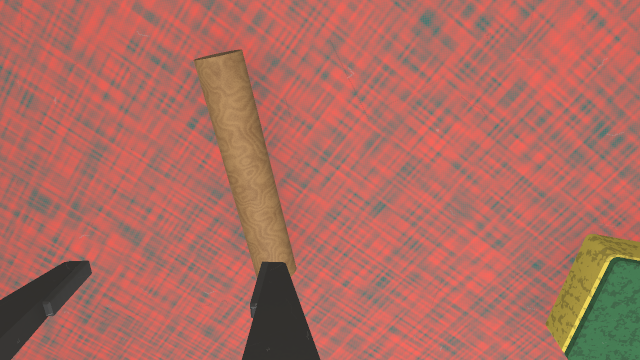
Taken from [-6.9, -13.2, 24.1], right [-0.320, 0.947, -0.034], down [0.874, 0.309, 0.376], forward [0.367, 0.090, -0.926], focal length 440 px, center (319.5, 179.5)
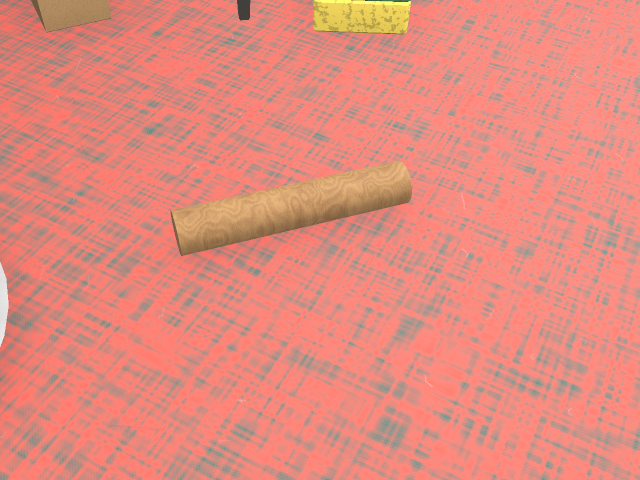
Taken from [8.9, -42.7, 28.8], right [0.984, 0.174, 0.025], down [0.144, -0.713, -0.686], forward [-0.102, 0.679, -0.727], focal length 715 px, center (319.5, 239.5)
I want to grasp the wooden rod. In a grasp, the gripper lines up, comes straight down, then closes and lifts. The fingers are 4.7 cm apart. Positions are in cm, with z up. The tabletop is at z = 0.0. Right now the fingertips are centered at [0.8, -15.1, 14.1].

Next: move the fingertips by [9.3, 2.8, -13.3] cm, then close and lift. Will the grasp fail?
Yes.
